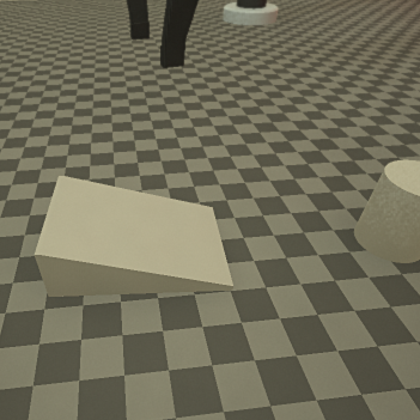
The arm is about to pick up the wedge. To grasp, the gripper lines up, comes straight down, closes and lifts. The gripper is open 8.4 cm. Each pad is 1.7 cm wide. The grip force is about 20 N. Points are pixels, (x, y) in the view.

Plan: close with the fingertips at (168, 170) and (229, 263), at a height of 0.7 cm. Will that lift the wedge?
No
